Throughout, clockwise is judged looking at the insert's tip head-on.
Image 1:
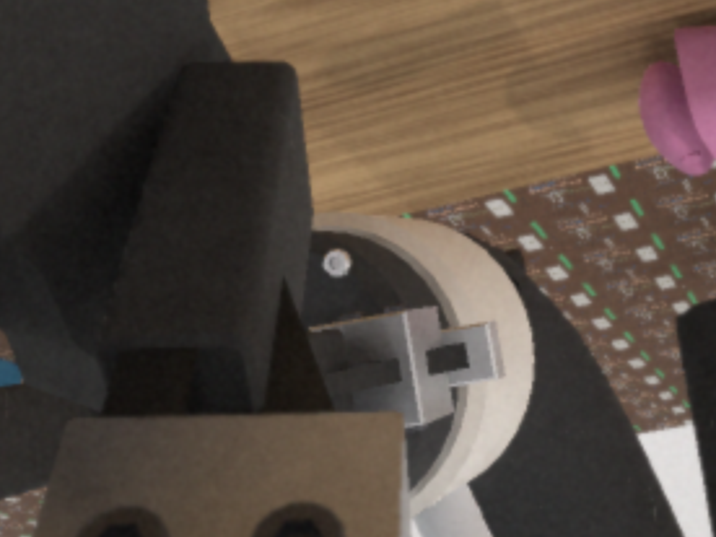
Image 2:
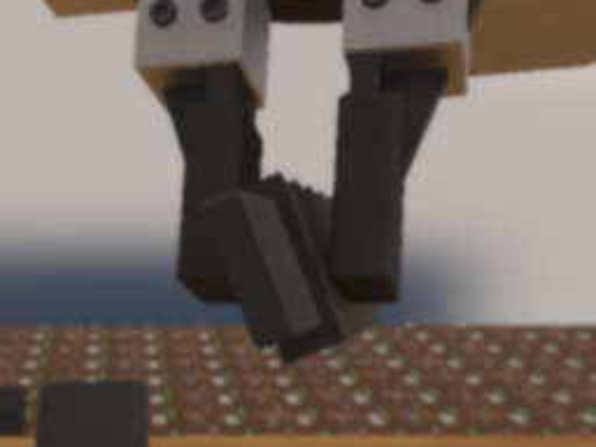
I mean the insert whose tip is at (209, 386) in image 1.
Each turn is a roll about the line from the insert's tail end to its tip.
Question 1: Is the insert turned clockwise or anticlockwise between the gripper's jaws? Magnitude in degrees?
21° anticlockwise
